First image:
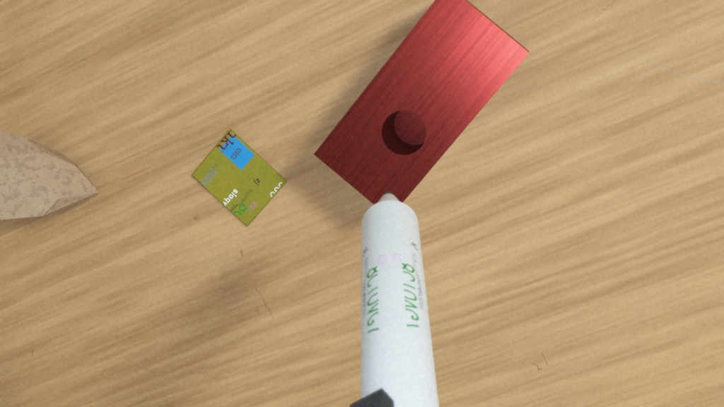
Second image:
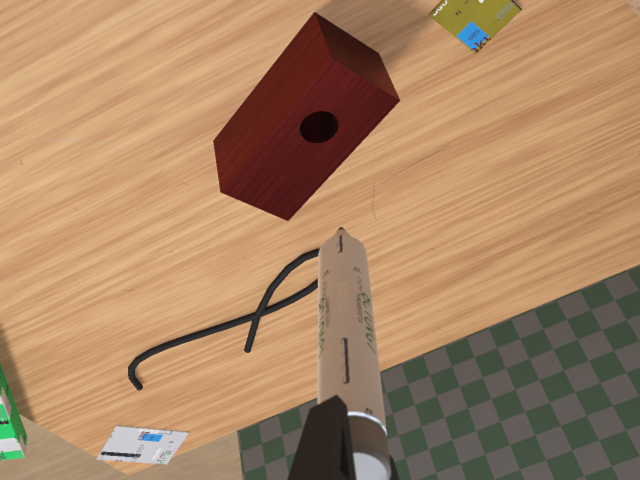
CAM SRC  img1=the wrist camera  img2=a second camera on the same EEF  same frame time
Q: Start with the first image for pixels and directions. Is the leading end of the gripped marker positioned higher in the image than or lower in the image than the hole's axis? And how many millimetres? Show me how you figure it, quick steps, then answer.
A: Leading end at [388, 193], hole at [403, 132]
Gap along the axis ≈ 74.3 mm
Pushed straight in, it lands at [418, 159]
Its miss has a component of 26.5 px toward the bottom of the picture
Scale that way ≈ 2.5 px/mm
Offset = 26.5 / 2.5 = 10.6 mm
Final answer: Lower, 10.6 mm

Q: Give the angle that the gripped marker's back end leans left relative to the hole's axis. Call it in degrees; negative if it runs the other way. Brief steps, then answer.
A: Leading end at [388, 193]
50 mm back along its center line: [392, 283]
If it were straight, that would be at [356, 228]
The difference has a component of 34.3 px right
At about 3.82 px/mm, that's 34.3 / 3.82 = 9.0 mm
Its back end leans asin(9.0 / 50) = 10° that way, so its leading end points left
Final answer: -10

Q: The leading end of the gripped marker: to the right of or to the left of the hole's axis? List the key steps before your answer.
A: Leading end at [388, 193], hole at [403, 132]
Gap along the axis ≈ 74.3 mm
Pushed straight in, it lands at [418, 159]
Its miss has a component of 14.7 px right
Scale that way ≈ 2.5 px/mm
Offset = 14.7 / 2.5 = 5.9 mm
Final answer: Right

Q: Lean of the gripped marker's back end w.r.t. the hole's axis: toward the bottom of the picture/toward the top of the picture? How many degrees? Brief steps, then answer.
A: Leading end at [388, 193]
50 mm back along its center line: [392, 283]
If it were straight, that would be at [356, 228]
The difference has a component of 56.6 px toward the bottom of the picture
At about 3.75 px/mm, that's 56.6 / 3.75 = 15.1 mm
Its back end leans asin(15.1 / 50) = 18° that way, so its leading end points toward the top of the picture
Final answer: Down, 18 degrees
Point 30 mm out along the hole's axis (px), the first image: [391, 141]
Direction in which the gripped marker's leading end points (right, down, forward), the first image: [0.00, -0.48, 0.88]
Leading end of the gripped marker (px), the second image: [341, 228]
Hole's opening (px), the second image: [319, 127]
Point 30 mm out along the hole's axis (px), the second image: [332, 170]
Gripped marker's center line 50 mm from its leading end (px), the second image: [345, 305]
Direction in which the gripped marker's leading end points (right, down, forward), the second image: [0.00, -0.48, 0.88]
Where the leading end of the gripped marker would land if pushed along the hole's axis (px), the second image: [306, 109]
